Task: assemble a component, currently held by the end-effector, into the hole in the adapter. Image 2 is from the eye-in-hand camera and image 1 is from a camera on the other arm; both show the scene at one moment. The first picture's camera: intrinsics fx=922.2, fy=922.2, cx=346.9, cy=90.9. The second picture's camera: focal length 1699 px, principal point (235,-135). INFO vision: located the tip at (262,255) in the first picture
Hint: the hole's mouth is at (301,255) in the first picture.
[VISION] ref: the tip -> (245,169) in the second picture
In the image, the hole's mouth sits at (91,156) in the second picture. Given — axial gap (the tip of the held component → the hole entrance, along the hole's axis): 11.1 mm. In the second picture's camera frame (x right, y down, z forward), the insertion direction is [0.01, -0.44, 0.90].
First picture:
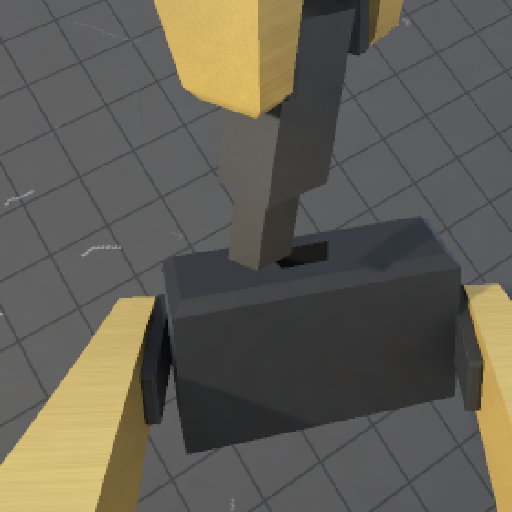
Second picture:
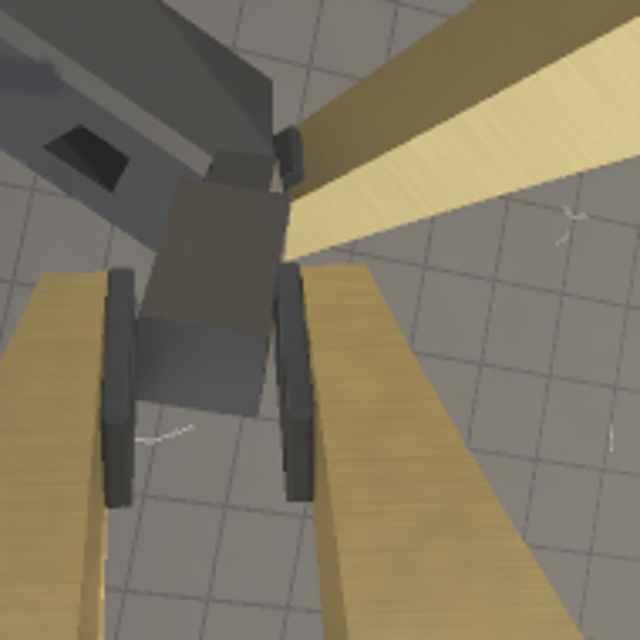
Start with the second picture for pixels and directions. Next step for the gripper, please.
Swing the component's rear end 7° right and 6° to the far side, pivoting on its tip. Turn it 35° clockwise, as seen from its rear end. Shift the component 15.4 mm left and 7.8 mm to the far side. Then slide it straight in.
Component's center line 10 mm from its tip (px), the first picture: (272,181)
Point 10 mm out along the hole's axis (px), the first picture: (298,193)
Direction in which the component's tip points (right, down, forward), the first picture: [-0.15, 0.92, 0.37]
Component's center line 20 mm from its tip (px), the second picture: (217,286)
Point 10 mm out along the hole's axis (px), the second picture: (82,216)
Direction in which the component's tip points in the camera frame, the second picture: [0.12, -0.33, 0.94]
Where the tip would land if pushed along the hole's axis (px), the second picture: (245,104)
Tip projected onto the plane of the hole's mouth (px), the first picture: (267,332)
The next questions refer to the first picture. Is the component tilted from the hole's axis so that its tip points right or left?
Left
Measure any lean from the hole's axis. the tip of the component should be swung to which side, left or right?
right
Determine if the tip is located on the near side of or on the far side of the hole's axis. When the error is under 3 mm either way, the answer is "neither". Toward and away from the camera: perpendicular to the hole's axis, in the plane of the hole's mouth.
Near side
